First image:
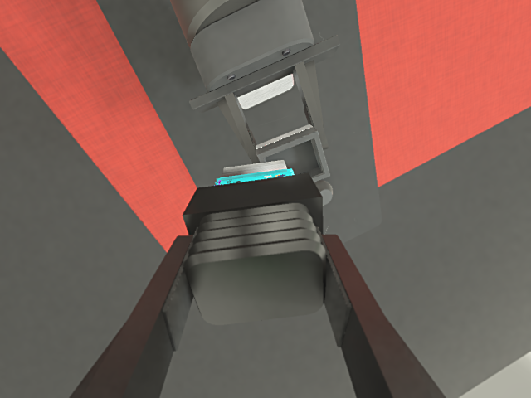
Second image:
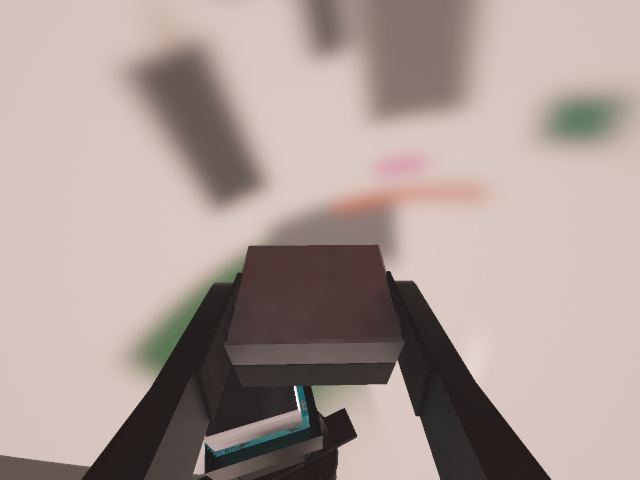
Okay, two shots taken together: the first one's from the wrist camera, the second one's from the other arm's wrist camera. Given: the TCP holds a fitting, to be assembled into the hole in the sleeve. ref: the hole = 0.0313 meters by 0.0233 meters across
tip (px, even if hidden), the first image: (256, 183)
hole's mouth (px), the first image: (294, 165)
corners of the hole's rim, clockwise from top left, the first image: (264, 158), (313, 139), (323, 173), (277, 190)
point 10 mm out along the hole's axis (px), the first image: (296, 171)
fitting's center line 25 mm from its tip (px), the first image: (257, 205)
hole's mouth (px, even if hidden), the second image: (314, 333)
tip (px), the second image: (250, 388)
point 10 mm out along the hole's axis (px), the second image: (314, 349)
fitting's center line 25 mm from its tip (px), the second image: (260, 411)
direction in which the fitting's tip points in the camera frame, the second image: [0.00, -0.74, -0.67]
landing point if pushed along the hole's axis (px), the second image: (237, 357)
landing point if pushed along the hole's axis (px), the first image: (256, 168)

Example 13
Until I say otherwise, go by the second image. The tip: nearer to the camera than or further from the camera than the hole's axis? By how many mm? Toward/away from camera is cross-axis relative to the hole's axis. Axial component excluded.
nearer, 1.0 mm

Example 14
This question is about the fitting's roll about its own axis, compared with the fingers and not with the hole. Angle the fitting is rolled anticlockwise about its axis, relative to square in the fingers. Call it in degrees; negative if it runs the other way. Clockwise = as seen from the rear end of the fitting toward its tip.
8.0

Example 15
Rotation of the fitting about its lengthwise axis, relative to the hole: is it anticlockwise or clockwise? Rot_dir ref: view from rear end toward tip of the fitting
clockwise

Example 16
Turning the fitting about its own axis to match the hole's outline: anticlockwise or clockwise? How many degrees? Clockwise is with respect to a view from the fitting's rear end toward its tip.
anticlockwise, 14.1 deg

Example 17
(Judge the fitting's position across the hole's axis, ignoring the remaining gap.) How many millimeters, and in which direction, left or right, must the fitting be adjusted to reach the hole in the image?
23.5 mm, right

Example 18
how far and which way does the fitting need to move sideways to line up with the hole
23.5 mm right
